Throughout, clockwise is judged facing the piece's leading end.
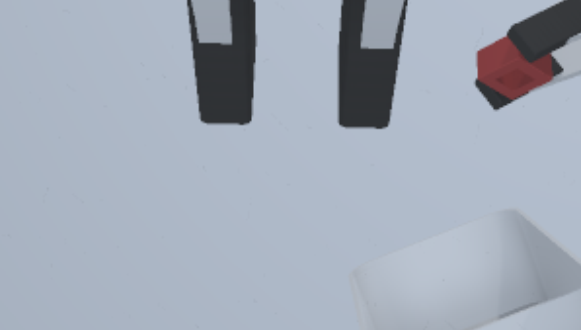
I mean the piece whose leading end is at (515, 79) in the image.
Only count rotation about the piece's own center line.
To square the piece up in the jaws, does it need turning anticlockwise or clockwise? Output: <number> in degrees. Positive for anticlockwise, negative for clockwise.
28
